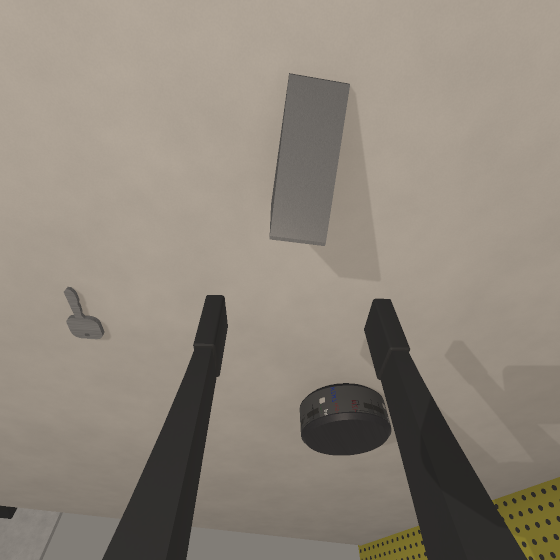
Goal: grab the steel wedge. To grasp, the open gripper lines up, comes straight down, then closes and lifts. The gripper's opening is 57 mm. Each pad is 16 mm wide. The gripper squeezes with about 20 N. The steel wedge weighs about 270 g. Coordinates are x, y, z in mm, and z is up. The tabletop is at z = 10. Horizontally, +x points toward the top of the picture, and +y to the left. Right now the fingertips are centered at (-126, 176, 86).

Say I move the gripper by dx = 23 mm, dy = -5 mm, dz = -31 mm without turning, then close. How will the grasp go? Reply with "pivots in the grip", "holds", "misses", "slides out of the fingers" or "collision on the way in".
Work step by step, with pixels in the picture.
Open fingertips: (242, 220) and (374, 224)
Their height above the table: 44 mm
Way in: clear.
Between the pads: nothing. They close 10 mm short of it.
Answer: misses
